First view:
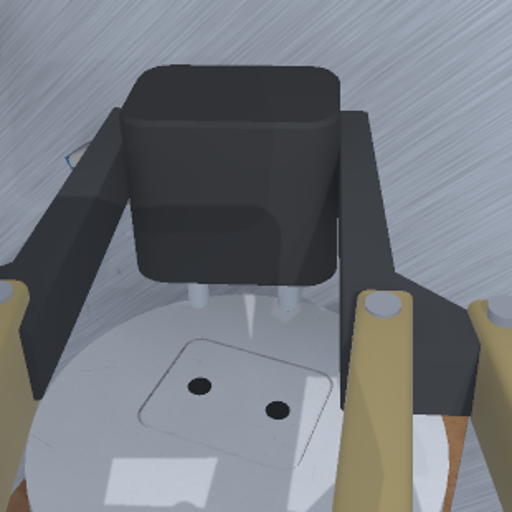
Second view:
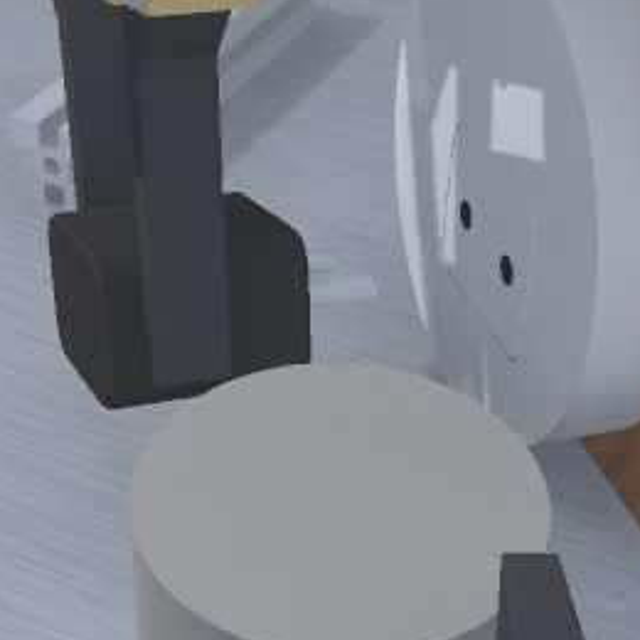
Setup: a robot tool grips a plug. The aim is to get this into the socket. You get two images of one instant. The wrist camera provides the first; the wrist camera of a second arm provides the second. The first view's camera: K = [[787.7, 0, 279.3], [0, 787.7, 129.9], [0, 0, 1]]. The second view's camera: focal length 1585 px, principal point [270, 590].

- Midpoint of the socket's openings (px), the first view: [238, 398]
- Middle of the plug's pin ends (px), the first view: [243, 304]
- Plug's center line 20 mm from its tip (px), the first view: [239, 226]
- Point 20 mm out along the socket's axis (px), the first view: [238, 328]
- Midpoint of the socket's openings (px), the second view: [485, 242]
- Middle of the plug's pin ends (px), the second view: [353, 272]
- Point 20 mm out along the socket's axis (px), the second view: [379, 257]
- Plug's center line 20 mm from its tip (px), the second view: [245, 286]
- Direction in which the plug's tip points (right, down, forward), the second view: [0.95, -0.18, 0.27]
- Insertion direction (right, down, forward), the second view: [0.96, -0.19, 0.22]
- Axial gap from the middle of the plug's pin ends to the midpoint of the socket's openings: 25 mm
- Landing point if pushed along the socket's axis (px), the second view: [484, 252]
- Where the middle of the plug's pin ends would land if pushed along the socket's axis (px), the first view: [242, 391]

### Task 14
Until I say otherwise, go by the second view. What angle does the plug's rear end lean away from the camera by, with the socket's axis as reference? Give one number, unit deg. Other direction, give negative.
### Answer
-3.0

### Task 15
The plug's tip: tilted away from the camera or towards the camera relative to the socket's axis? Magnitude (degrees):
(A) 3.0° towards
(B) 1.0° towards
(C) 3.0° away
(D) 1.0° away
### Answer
C

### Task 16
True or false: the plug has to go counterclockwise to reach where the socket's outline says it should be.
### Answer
False.

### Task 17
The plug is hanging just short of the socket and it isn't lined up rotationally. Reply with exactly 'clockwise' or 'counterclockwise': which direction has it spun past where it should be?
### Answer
counterclockwise

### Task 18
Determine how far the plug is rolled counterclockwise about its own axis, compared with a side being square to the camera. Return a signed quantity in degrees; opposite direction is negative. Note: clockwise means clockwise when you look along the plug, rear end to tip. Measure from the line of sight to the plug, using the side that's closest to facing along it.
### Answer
-17.0

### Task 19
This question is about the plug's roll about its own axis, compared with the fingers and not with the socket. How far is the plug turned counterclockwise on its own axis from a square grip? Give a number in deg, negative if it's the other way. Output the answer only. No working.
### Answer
0.0

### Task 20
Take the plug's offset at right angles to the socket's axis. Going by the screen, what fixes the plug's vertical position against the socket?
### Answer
Bring it higher
